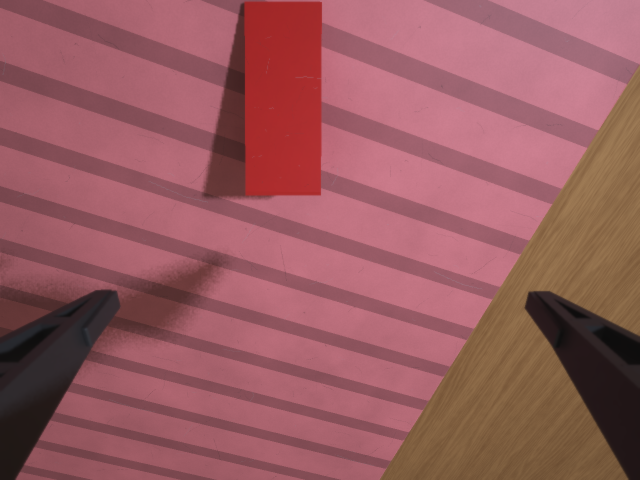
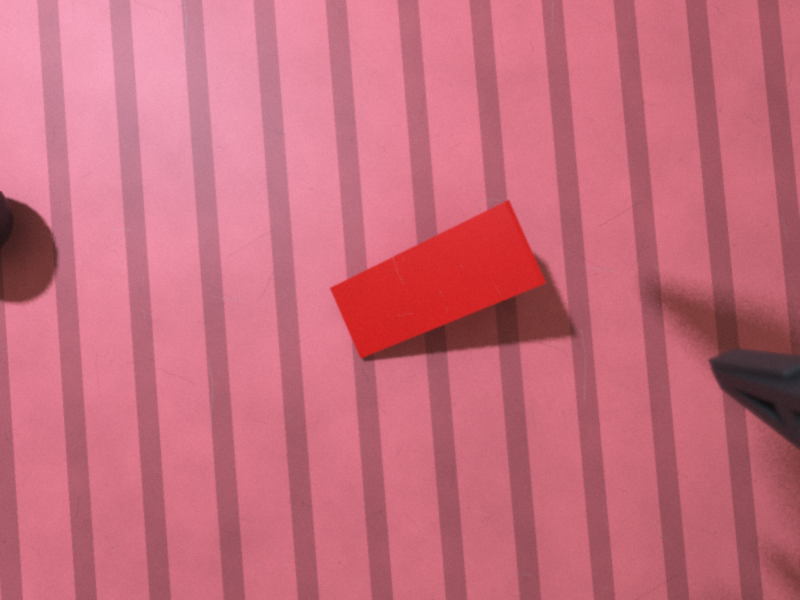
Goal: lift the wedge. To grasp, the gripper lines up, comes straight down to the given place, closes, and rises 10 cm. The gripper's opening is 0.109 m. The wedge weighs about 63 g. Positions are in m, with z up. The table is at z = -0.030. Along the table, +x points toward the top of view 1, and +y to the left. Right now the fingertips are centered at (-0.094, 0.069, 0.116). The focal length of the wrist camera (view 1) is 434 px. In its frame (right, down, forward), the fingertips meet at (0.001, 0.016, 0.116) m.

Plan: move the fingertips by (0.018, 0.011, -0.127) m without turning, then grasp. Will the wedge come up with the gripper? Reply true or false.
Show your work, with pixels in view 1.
Open fingertips: (195, 130) and (408, 130)
Their height above the table: 0.019 m
Way in: clear.
The fingers overlap it by 0.010 m from their tips.
Width at the pads: 0.037 m
Once gripped, the pads press on it head-on.
Weight: about 63 g
Center of mass: (285, 122), 0.003 m horizontally from the middle of where it's gripped
The pads can hold that.
Answer: true

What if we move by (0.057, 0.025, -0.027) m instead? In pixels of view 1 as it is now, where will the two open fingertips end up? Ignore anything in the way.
(27, 62) and (435, 62)

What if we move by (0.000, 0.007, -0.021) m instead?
(125, 260) and (475, 261)
